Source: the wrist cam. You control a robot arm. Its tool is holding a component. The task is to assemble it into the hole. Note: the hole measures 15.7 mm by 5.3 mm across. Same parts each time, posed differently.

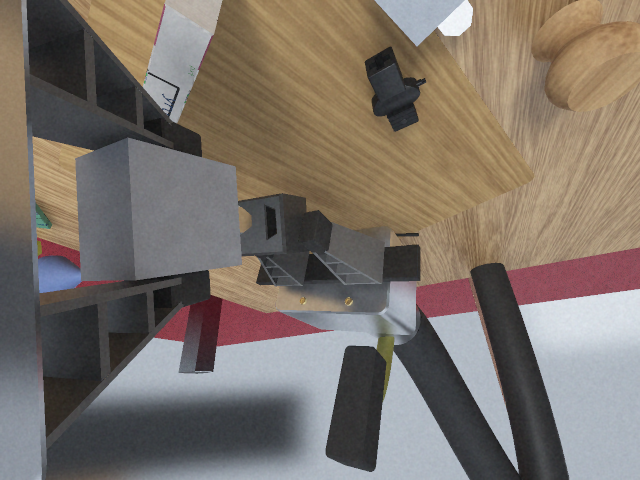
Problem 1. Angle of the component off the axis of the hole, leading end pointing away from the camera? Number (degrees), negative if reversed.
0

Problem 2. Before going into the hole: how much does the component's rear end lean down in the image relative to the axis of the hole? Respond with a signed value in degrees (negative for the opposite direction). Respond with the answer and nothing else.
0

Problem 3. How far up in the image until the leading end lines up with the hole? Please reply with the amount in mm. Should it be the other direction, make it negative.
0.0

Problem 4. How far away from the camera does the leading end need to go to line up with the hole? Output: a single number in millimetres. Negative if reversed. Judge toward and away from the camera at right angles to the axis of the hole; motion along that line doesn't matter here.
0.0

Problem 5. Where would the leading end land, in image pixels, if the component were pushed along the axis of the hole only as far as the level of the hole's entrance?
[270, 221]

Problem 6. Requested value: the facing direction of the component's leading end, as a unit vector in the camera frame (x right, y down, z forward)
[0.46, -0.01, 0.89]

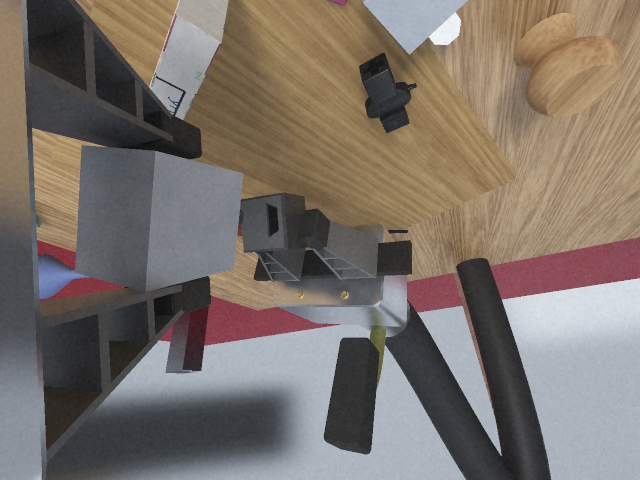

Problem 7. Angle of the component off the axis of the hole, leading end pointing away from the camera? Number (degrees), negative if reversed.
+6

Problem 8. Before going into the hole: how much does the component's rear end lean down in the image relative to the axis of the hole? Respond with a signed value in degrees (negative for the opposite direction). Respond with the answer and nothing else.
+1

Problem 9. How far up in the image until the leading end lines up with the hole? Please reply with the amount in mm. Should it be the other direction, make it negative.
-0.3

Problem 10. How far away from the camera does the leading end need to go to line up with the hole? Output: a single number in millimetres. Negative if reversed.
-2.0

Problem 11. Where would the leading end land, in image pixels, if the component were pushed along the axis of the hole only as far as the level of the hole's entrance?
[269, 218]

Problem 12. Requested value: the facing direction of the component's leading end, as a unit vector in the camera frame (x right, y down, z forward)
[0.32, -0.04, 0.95]

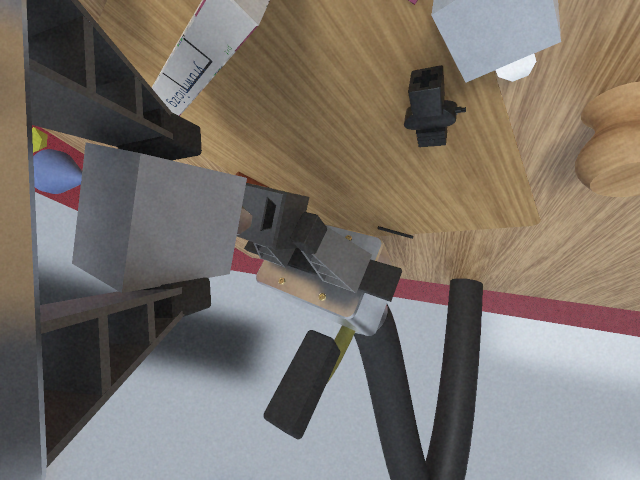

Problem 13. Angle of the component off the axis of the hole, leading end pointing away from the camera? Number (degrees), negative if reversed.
0

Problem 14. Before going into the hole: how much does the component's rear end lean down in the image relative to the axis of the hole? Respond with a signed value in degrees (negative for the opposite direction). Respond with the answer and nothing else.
0

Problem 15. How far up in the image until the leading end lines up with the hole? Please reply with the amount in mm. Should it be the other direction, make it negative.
+3.0

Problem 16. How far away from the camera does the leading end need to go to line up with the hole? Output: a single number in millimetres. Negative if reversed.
+3.5

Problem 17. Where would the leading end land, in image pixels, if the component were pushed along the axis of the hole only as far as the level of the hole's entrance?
[274, 221]

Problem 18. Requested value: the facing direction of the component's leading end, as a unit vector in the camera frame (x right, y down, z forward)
[0.46, -0.01, 0.89]

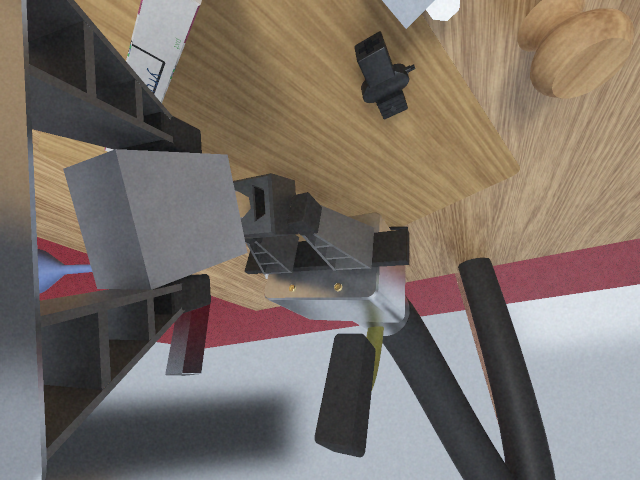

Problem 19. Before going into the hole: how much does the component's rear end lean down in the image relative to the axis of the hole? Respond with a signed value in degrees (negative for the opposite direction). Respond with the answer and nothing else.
+11

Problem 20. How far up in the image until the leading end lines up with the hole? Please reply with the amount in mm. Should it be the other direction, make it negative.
+1.0

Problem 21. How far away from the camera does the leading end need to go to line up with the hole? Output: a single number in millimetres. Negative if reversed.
+2.8

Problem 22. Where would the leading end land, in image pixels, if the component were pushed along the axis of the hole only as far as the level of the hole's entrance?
[263, 205]

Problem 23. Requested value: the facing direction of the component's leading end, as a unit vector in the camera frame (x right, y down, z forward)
[0.44, -0.20, 0.88]

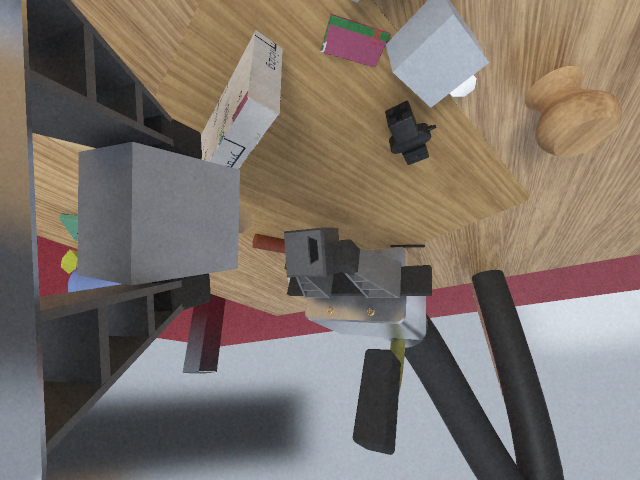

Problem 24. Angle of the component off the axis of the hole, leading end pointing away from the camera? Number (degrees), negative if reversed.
0

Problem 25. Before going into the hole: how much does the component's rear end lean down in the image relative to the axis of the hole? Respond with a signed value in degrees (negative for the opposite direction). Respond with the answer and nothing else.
0

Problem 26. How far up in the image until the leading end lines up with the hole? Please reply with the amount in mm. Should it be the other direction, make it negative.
-15.8

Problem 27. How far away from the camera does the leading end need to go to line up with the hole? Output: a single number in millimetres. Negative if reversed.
-0.8

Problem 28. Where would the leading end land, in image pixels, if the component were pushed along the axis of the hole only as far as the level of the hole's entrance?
[310, 223]

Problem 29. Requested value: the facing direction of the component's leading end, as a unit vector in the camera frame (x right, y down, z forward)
[0.46, -0.01, 0.89]

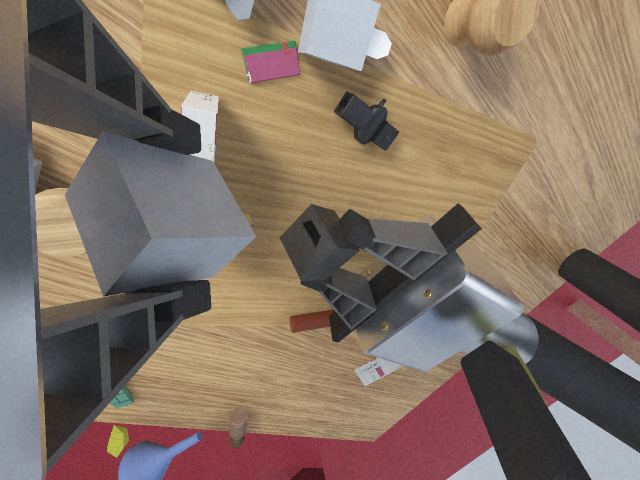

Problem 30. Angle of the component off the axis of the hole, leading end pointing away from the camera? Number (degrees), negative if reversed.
+11

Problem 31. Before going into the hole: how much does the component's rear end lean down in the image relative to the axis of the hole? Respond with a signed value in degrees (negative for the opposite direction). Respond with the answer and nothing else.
+5

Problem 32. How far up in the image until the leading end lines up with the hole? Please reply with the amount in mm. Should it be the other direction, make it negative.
0.0

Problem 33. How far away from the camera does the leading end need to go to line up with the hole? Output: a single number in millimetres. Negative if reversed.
-8.0

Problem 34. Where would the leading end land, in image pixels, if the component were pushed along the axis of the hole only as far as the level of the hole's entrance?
[300, 229]

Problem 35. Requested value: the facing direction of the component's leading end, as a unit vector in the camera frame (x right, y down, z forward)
[0.46, -0.01, 0.89]

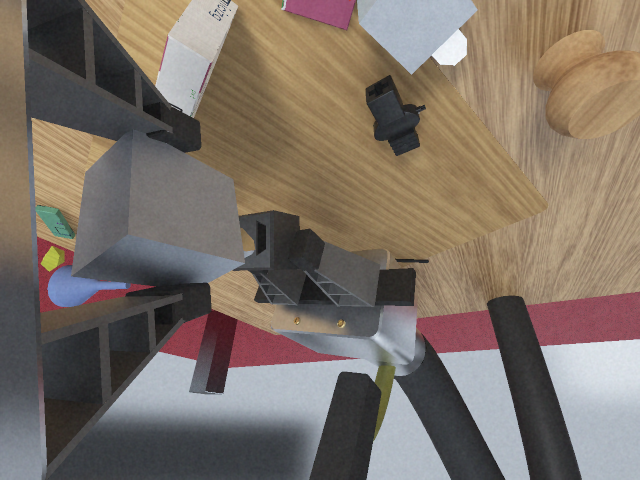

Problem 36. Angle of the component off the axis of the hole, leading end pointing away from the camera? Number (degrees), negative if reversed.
-1

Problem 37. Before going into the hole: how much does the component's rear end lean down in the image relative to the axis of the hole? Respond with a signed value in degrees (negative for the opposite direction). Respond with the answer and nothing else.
-10

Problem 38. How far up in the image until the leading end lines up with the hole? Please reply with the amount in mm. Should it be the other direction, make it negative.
+4.1

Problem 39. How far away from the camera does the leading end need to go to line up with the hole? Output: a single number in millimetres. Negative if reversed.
+9.7

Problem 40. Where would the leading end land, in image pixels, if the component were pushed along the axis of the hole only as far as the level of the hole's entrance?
[275, 247]

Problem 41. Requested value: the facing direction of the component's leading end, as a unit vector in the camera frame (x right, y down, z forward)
[0.51, 0.26, 0.82]

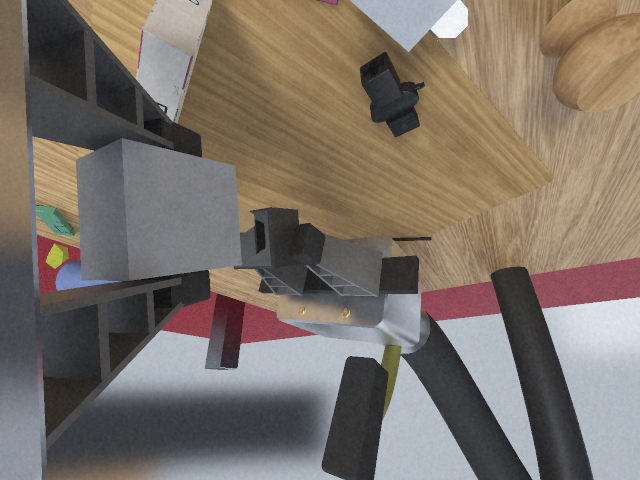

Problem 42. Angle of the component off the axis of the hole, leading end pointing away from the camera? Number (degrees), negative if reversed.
+1

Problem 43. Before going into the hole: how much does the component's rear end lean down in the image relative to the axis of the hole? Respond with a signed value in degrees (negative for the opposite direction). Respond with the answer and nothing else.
0

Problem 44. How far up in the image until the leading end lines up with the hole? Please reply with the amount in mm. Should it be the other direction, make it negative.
-6.9

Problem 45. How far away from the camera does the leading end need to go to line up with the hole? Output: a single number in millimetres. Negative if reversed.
+7.0

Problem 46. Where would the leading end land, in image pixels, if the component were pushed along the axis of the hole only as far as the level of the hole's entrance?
[270, 221]

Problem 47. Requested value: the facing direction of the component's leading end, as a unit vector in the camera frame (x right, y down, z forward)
[0.51, -0.01, 0.86]
